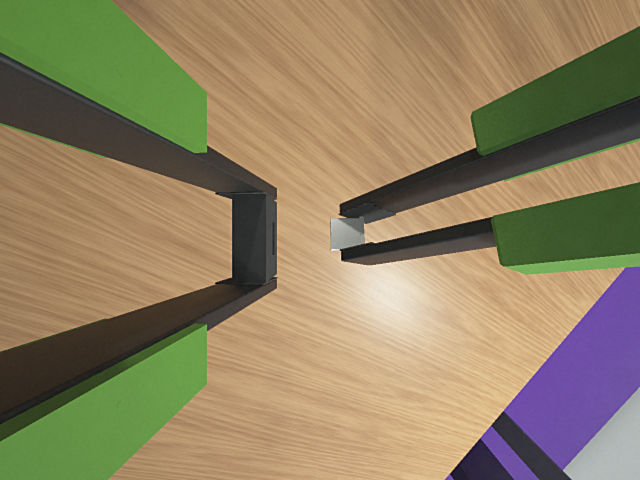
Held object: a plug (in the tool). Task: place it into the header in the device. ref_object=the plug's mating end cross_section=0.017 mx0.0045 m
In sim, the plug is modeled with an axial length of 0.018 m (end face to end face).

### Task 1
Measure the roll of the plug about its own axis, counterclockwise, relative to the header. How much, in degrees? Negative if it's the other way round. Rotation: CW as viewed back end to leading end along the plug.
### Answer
-15

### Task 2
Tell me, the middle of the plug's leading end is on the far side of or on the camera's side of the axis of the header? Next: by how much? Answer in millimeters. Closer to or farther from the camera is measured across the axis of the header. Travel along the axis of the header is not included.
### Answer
Unclear from this view: somewhere between 0.0 mm and 11.0 mm to the far side. A closer look or another angle would help.

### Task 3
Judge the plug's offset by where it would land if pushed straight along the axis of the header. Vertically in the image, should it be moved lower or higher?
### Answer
Lower

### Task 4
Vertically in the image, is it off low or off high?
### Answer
High

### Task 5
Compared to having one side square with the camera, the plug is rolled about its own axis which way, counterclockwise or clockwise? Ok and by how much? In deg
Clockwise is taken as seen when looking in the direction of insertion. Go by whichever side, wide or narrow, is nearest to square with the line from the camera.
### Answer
16 degrees clockwise
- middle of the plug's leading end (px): (330, 234)
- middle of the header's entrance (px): (273, 238)
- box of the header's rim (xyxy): [272, 221, 274, 255]
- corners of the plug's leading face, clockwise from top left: (330, 217), (331, 249), (330, 250), (329, 220)
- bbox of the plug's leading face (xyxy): [329, 217, 331, 250]
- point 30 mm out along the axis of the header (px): (330, 238)
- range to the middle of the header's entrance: 13.3 cm
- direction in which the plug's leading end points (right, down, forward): [-1.00, 0.00, -0.02]
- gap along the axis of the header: 30.0 mm
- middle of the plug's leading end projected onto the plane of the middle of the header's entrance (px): (274, 234)
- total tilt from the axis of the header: 2 degrees
